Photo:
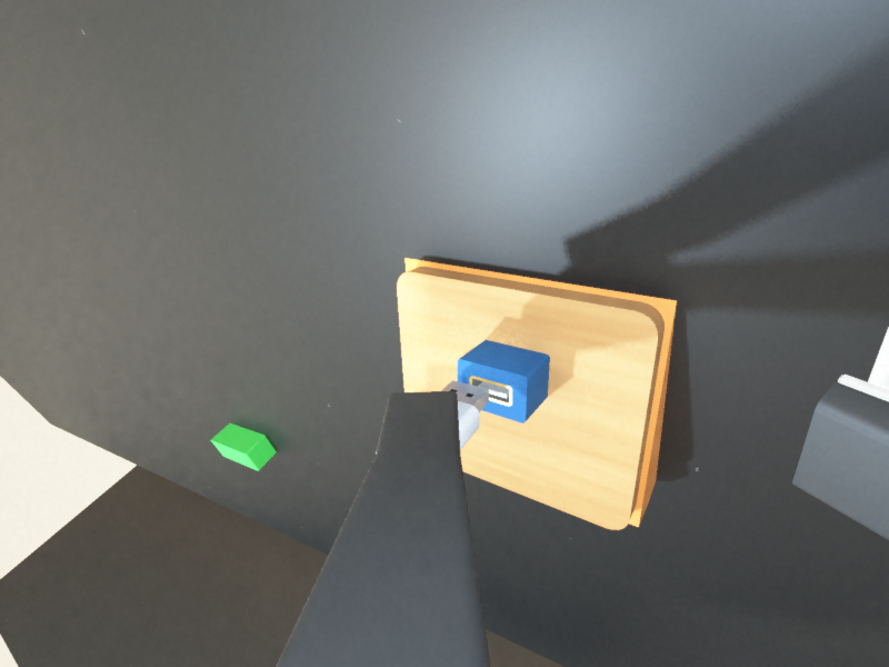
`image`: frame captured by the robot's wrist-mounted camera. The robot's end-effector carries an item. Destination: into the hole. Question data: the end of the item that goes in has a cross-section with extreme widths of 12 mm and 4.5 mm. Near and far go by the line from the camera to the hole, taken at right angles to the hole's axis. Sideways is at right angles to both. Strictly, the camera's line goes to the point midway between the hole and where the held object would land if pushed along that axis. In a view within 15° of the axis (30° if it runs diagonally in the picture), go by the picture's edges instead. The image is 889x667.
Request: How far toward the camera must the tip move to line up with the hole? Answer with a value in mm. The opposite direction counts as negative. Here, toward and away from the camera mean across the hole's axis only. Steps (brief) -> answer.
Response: Tip at x=470, y=390, hole at x=490, y=390
Gap along the axis ≈ 2.6 mm
Pushed straight in, it lands at x=474, y=387
Its miss has a component of 9.5 px away from the camera
Scale that way ≈ 2.56 px/mm
Offset = 9.5 / 2.56 = 3.7 mm
Answer: 3.7

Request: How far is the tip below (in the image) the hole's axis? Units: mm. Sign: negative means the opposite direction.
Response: -3.8

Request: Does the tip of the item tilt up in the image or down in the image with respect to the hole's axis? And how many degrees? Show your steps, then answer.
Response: Tip at x=470, y=390
10 mm back along its center line: x=454, y=407
If it were straight, that would be at x=451, y=406
The difference has a component of 2.5 px down in the image
At about 3.62 px/mm, that's 2.5 / 3.62 = 0.7 mm
Its rear end leans asin(0.7 / 10) = 4° that way, so its tip points up in the image
Answer: Up, 4 degrees
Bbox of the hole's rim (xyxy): [472, 378, 509, 403]
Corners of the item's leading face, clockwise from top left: x=452, y=379, x=489, y=388, x=489, y=402, x=452, y=392
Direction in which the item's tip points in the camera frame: [0.46, -0.37, 0.81]
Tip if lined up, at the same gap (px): x=486, y=394
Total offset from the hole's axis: 5.3 mm
